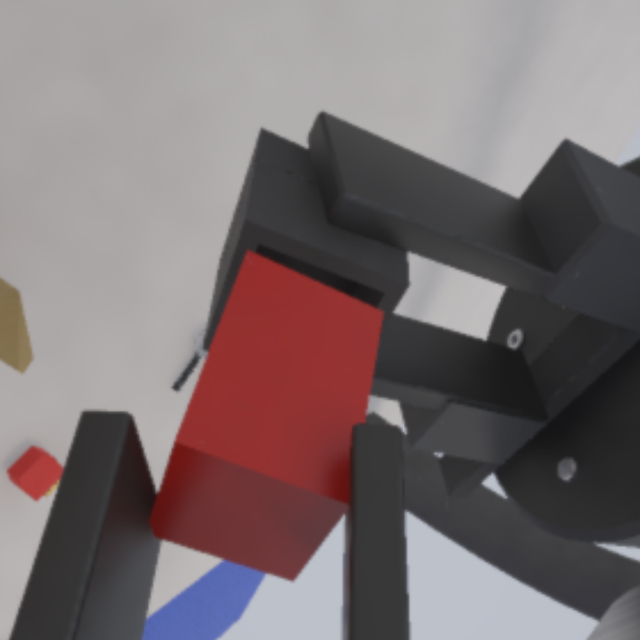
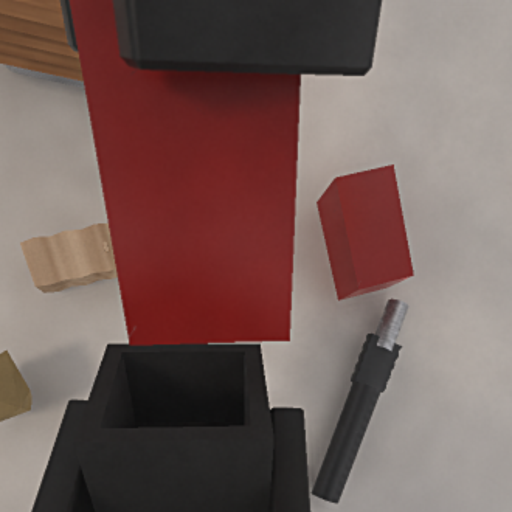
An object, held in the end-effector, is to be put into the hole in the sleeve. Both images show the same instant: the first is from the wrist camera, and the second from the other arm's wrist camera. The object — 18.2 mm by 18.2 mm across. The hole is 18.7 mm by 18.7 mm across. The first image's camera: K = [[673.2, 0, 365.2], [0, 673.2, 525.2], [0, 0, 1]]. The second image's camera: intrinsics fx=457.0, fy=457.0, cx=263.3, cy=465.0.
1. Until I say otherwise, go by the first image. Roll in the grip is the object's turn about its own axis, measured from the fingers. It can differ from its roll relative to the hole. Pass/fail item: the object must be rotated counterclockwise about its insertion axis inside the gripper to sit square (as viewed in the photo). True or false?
True
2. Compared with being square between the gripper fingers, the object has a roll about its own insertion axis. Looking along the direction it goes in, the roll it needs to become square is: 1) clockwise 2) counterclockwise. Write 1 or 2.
2
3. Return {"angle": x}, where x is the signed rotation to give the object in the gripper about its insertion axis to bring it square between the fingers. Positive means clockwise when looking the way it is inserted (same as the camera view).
{"angle": -19.9}
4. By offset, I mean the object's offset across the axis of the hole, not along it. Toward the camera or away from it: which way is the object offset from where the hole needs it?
Toward
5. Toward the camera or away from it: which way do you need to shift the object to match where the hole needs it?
Away
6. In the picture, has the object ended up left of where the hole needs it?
Yes
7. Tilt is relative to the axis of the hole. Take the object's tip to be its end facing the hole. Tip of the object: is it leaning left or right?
Right.
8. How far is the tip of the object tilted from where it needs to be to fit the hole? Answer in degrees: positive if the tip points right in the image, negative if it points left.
+7.0°
